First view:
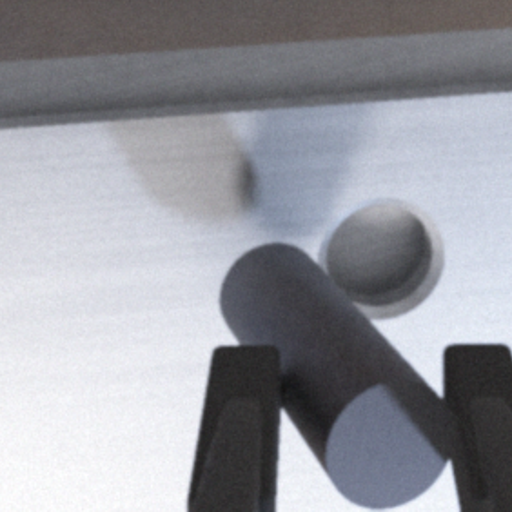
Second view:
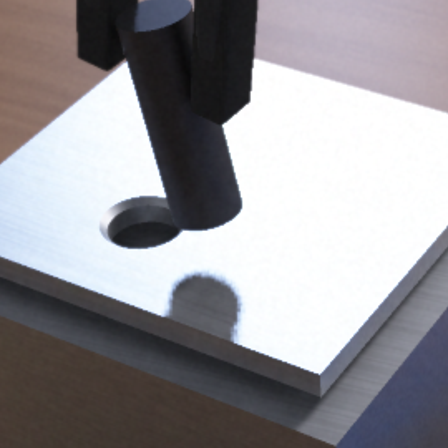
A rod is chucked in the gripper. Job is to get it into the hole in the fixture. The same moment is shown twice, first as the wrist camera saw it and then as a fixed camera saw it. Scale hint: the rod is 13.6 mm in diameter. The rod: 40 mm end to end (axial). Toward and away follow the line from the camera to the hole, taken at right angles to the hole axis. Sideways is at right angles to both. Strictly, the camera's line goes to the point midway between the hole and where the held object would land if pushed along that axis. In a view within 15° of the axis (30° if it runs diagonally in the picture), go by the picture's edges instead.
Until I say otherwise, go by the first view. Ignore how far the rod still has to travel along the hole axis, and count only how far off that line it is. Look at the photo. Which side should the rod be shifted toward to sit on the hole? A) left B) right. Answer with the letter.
B
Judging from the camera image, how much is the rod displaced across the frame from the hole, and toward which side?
14.8 mm toward the left
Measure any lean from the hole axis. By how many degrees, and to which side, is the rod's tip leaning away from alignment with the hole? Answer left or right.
10 degrees, left
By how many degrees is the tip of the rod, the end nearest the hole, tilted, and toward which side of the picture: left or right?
10° to the left
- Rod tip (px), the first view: (271, 294)
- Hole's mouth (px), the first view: (381, 259)
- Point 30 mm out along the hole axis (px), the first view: (434, 358)
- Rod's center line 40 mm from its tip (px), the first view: (390, 444)
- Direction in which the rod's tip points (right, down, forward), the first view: [-0.32, -0.18, 0.93]
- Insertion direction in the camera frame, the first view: [-0.14, -0.19, 0.97]
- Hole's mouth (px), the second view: (143, 221)
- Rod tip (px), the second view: (207, 211)
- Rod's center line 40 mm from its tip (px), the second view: (153, 14)
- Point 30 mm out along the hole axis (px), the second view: (125, 89)
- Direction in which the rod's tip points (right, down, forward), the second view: [0.19, 0.79, 0.58]
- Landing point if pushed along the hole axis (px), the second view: (211, 244)
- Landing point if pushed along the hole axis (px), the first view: (264, 270)
